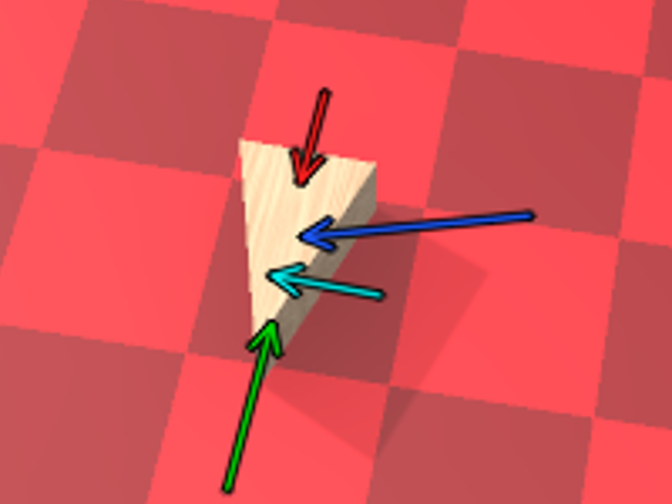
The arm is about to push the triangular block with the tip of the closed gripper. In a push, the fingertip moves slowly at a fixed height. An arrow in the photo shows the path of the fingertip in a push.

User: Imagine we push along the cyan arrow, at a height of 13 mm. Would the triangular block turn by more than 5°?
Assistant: Yes
